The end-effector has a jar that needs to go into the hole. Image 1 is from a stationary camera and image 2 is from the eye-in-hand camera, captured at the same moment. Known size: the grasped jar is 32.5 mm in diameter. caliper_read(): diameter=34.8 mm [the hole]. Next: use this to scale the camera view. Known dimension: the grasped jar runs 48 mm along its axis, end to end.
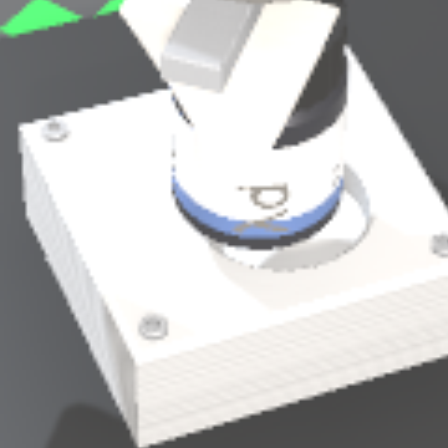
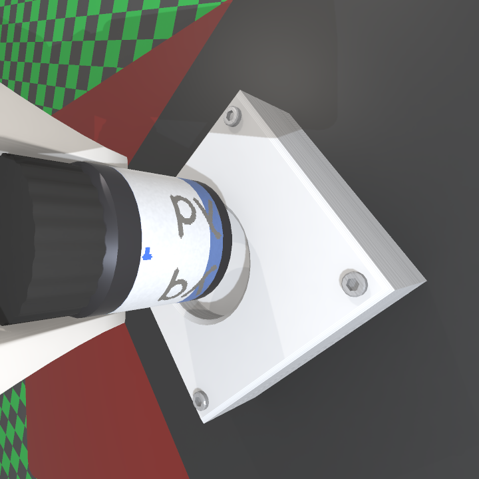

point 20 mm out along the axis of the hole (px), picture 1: (283, 126)
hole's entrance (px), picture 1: (281, 199)
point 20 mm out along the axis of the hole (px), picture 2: (143, 263)
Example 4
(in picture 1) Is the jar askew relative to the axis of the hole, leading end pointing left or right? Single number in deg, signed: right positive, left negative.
0
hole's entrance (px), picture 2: (200, 260)
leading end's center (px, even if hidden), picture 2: (192, 240)
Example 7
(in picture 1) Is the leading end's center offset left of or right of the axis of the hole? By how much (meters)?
left, 0.0047 m
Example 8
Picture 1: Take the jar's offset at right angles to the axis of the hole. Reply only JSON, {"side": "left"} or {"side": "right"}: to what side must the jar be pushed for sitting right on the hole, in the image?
{"side": "right"}
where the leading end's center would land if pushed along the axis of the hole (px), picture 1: (256, 216)
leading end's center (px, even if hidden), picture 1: (257, 194)
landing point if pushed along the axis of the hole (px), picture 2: (208, 240)
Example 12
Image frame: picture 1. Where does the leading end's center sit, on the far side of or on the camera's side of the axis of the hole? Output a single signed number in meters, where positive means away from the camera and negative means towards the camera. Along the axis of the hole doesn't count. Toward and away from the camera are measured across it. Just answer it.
-0.0049
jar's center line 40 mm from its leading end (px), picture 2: (42, 239)
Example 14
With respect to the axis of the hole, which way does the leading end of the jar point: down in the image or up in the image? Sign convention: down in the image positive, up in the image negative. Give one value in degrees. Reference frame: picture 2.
0
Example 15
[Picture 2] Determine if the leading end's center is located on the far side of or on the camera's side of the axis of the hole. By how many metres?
camera's side, 0.0034 m
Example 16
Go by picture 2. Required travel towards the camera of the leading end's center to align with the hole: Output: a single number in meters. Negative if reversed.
-0.0034
